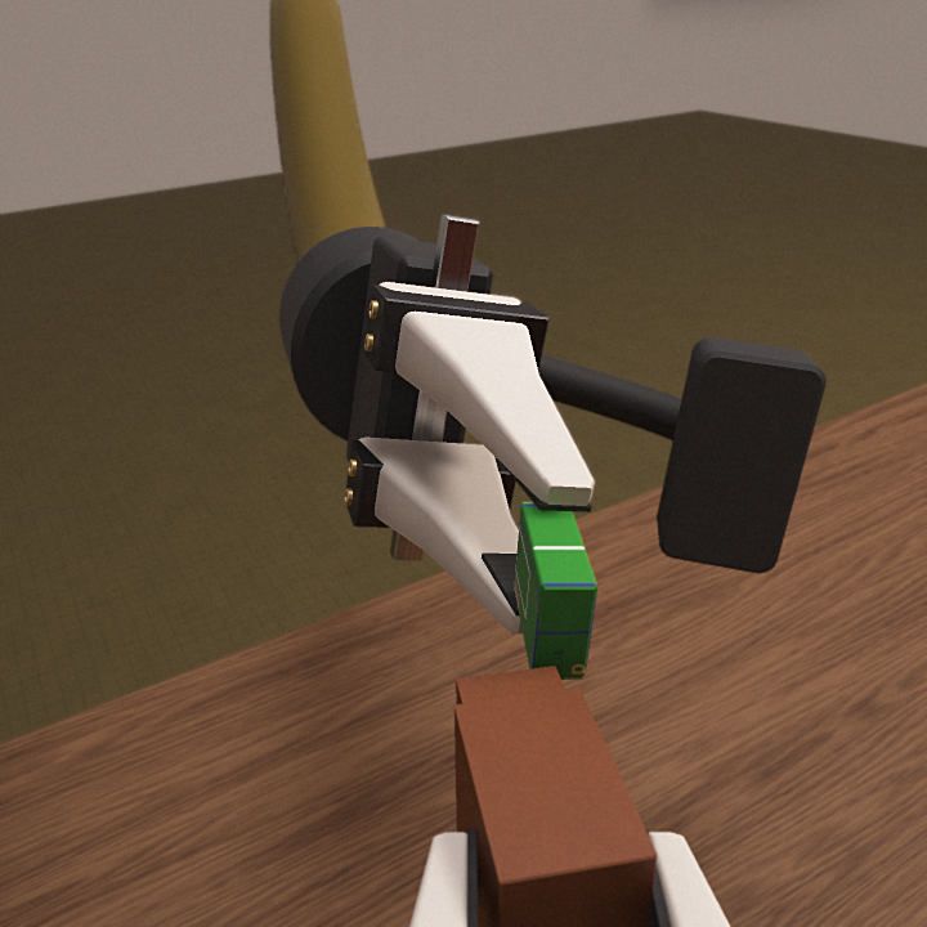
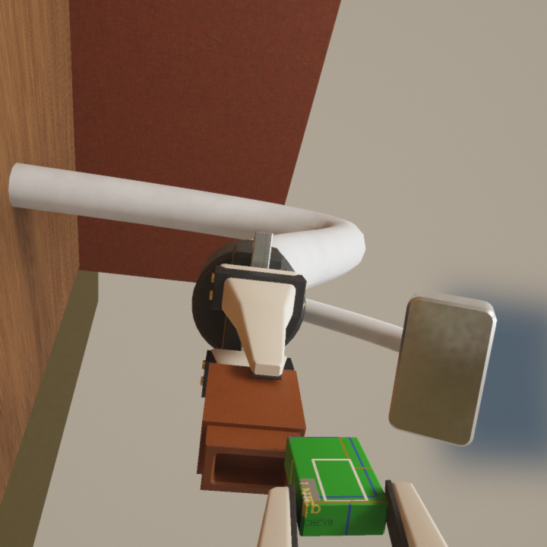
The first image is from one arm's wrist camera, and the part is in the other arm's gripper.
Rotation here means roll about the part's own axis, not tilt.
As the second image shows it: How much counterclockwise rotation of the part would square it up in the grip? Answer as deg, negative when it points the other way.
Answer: 8

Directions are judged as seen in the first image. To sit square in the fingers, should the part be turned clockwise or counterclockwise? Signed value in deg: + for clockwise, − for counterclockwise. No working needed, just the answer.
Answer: 8

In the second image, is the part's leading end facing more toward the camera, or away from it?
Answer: Away
